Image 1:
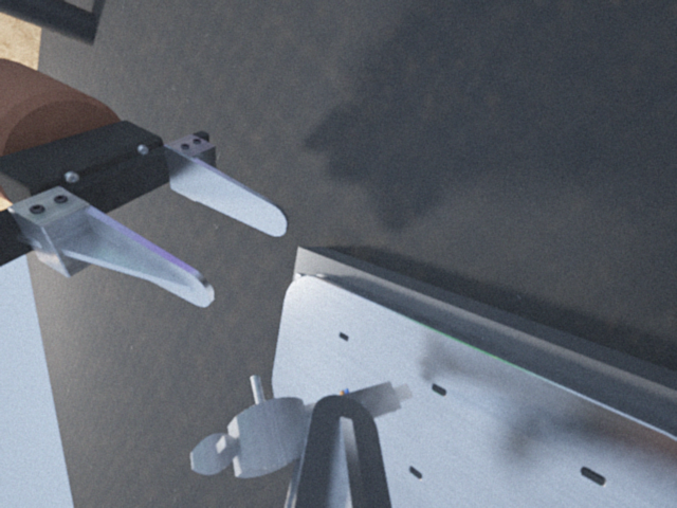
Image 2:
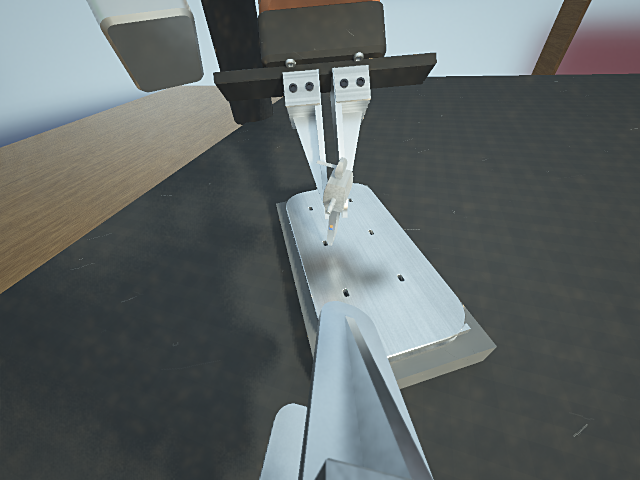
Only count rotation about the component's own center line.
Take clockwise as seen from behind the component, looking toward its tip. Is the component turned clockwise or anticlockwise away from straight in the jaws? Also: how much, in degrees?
23.5° clockwise

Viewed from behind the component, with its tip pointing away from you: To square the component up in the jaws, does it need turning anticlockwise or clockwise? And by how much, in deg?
23.5° anticlockwise

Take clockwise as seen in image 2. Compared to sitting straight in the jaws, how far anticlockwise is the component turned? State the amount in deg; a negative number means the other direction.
-23.5

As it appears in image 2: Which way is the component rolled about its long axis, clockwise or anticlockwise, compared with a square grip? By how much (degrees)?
23.5° clockwise
